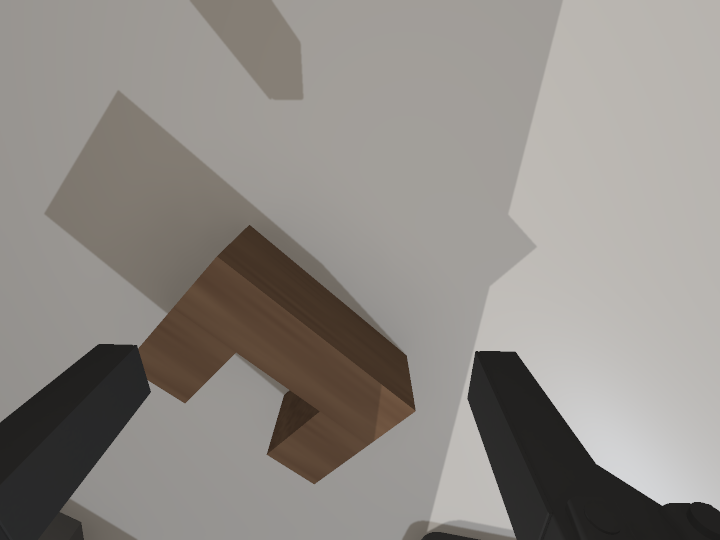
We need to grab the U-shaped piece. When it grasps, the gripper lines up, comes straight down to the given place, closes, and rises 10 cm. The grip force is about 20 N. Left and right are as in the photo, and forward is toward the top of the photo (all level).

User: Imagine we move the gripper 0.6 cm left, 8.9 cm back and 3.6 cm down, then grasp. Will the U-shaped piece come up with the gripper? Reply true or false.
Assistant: false

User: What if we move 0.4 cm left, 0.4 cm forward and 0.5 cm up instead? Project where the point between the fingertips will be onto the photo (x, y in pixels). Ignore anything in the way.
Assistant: [288, 373]

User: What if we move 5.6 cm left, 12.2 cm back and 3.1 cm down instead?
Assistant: [217, 528]
